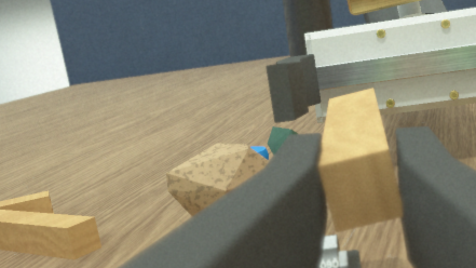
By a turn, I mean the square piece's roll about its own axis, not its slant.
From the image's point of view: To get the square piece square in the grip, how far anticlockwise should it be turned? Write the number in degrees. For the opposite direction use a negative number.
-10
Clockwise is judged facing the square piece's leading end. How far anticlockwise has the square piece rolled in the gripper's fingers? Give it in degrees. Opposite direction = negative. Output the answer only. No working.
-10
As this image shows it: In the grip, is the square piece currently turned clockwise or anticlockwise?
anticlockwise
